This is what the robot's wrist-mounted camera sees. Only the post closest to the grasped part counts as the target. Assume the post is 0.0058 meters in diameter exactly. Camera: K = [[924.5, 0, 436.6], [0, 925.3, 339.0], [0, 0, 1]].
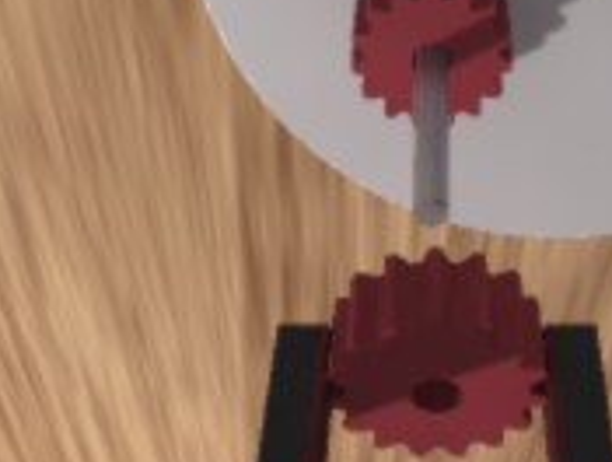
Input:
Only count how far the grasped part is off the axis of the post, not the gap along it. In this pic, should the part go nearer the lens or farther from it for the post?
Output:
Nearer
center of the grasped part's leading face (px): (436, 322)
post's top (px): (431, 212)
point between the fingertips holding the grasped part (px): (437, 343)
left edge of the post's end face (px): (412, 212)
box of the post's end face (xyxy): [412, 198, 449, 226]
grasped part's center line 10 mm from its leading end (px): (437, 377)
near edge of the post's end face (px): (431, 198)
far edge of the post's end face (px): (431, 226)
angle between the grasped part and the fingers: 0 degrees
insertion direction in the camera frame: [0.00, -0.76, 0.65]
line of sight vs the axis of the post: 41 degrees
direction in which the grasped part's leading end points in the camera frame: [-0.01, -0.76, 0.65]
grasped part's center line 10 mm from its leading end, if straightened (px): (436, 377)
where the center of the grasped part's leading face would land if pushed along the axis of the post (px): (436, 234)
